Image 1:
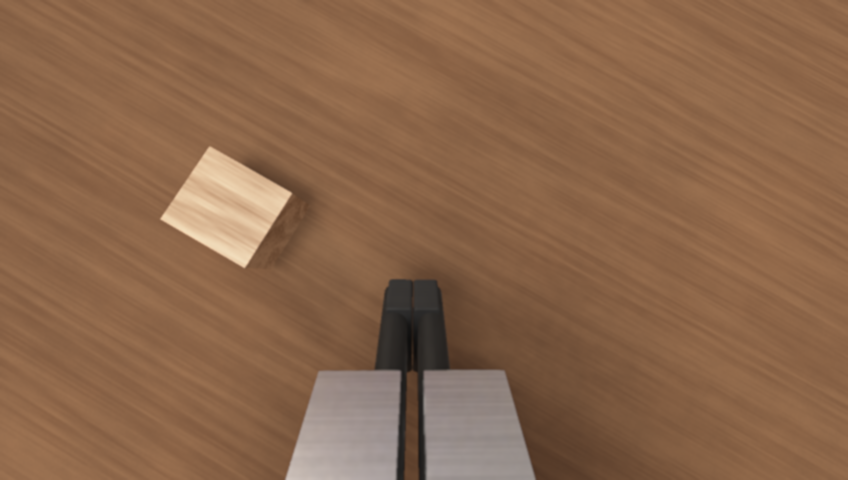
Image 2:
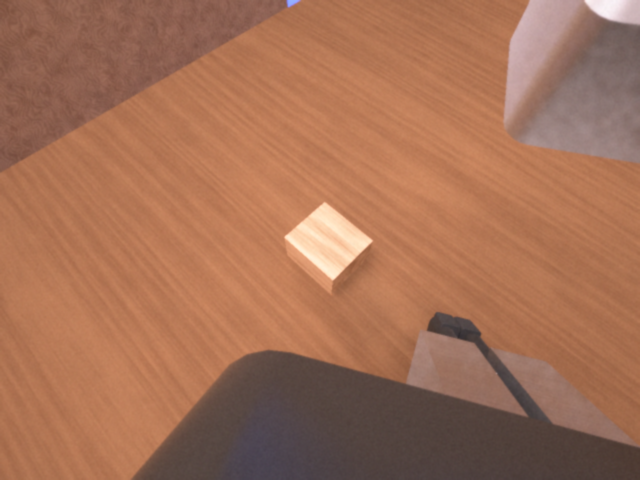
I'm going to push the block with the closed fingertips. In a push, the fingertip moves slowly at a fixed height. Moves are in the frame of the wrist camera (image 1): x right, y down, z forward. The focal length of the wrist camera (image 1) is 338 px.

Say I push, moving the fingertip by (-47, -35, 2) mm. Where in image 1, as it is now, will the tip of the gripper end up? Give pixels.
(278, 208)

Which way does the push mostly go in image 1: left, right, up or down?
left

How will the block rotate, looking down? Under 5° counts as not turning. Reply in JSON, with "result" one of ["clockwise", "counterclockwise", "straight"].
{"result": "counterclockwise"}
